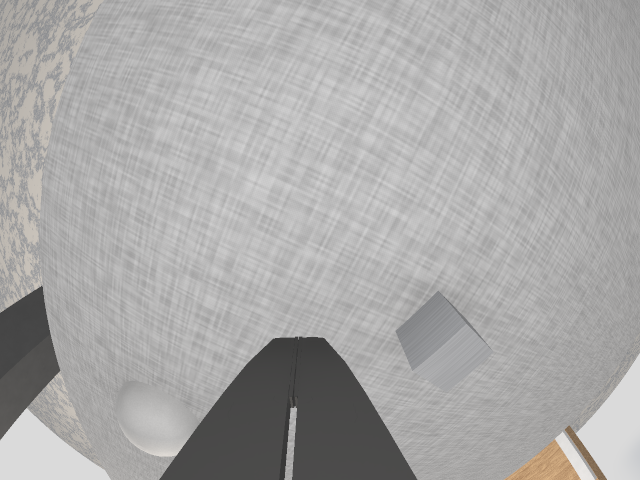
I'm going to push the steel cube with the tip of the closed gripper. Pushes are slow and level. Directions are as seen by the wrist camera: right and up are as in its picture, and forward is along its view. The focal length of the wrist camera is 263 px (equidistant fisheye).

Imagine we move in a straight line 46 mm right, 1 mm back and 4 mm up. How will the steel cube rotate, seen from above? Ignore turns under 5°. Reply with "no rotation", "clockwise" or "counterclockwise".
clockwise

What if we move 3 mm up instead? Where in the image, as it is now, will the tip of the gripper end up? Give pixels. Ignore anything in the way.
(299, 334)

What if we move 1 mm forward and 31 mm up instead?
(298, 246)

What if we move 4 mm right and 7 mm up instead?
(311, 321)
